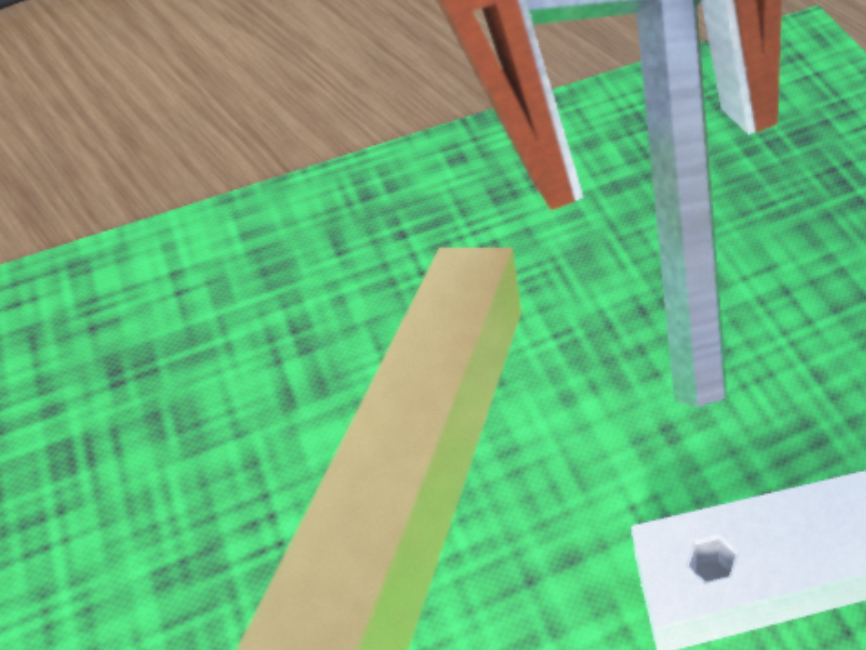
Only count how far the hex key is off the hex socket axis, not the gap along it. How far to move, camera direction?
1 mm toward the camera.

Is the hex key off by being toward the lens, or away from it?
Away from the lens, 1 mm.

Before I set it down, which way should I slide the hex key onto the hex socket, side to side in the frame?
Right

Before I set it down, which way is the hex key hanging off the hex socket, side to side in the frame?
Left

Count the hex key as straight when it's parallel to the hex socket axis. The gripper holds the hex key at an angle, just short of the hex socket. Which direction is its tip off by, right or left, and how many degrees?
Right, 4 degrees

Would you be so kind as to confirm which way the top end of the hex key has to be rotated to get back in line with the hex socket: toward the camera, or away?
Toward

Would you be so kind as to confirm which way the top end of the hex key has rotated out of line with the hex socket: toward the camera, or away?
Away

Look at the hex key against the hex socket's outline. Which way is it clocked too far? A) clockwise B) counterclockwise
B

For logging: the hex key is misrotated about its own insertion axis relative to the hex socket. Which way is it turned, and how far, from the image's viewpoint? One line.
counterclockwise 11 degrees
